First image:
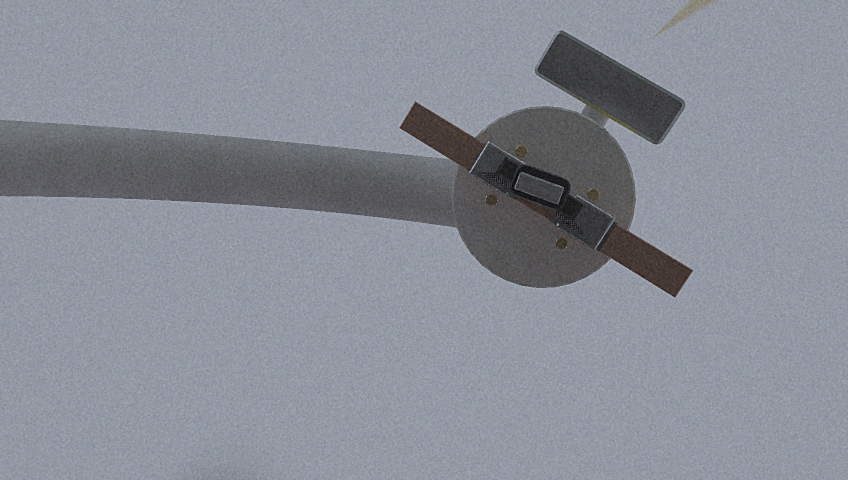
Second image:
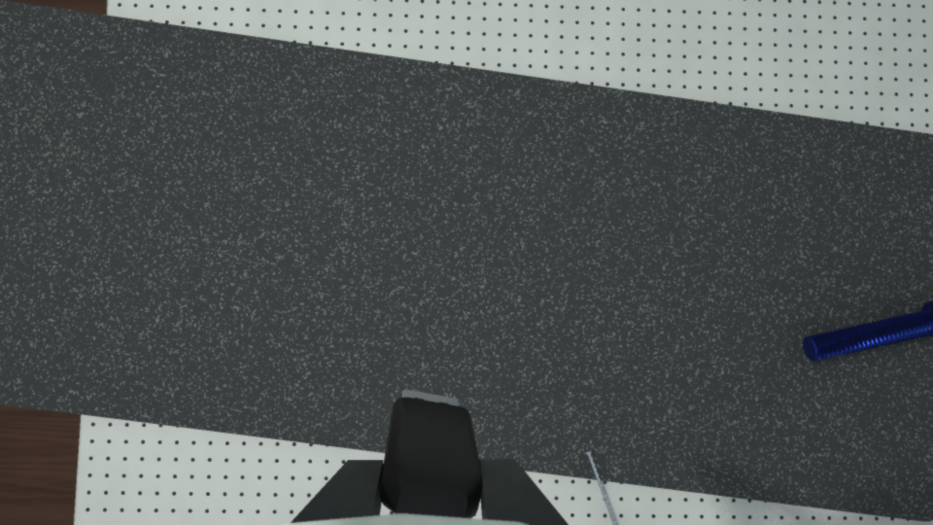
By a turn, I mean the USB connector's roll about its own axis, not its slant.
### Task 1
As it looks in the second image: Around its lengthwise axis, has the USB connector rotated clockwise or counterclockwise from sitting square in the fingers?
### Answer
clockwise

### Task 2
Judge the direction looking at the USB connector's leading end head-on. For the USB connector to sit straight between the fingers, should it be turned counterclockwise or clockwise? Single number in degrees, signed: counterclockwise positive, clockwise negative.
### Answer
-11.3

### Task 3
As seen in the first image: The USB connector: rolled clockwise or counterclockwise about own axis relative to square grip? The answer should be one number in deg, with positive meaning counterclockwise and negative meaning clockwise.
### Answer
11.3

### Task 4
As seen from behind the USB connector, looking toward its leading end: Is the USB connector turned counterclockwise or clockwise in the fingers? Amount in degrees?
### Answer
clockwise, 11.3°

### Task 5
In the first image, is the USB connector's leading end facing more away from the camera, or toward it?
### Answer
toward
